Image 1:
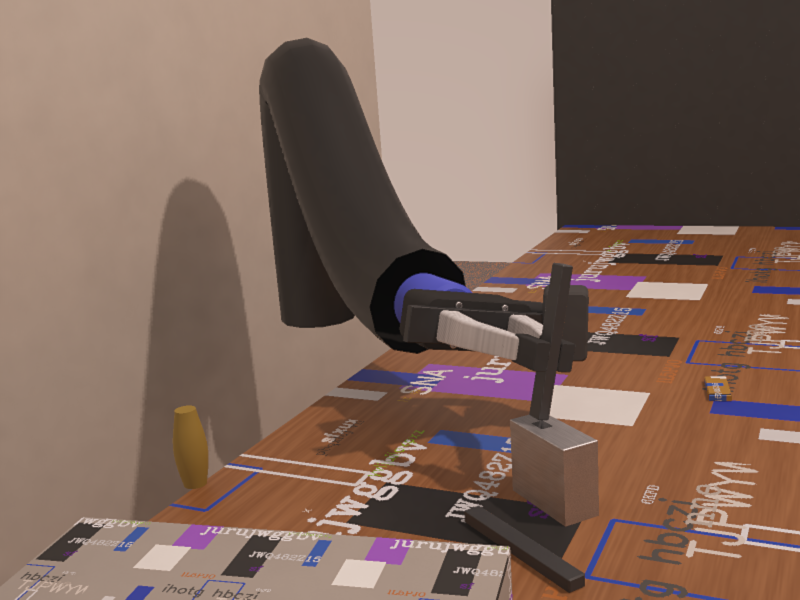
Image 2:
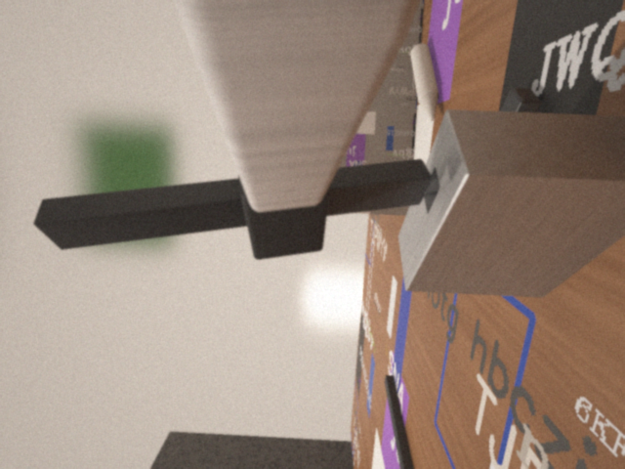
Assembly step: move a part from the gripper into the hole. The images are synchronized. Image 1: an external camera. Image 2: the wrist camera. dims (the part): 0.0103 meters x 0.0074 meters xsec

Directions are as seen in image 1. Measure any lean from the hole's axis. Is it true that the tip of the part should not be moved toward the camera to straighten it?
Yes
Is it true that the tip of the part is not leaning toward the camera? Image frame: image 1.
No
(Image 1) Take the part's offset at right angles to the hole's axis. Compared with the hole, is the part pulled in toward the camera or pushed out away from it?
Pushed out
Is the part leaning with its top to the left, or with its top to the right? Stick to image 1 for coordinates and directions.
Top to the right
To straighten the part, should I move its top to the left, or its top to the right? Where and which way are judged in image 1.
Top to the left
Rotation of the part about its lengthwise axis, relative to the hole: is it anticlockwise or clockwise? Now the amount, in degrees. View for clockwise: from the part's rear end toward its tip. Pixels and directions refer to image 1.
clockwise, 1 degree
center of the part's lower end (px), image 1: (538, 417)
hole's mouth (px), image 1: (542, 424)
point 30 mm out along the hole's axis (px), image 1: (540, 374)
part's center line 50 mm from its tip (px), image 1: (552, 331)
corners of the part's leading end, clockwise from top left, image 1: (530, 415), (538, 415), (547, 420), (538, 420)
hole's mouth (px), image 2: (431, 190)
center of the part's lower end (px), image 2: (422, 181)
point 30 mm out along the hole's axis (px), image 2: (318, 185)
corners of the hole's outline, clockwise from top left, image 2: (435, 165), (440, 187), (427, 215), (423, 194)
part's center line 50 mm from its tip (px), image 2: (225, 205)
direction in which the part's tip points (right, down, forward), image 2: [0.98, -0.13, 0.13]
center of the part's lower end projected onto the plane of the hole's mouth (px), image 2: (434, 182)
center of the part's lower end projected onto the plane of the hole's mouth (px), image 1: (539, 423)
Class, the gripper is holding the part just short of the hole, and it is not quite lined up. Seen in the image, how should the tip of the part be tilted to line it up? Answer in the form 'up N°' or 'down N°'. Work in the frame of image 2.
down 9°
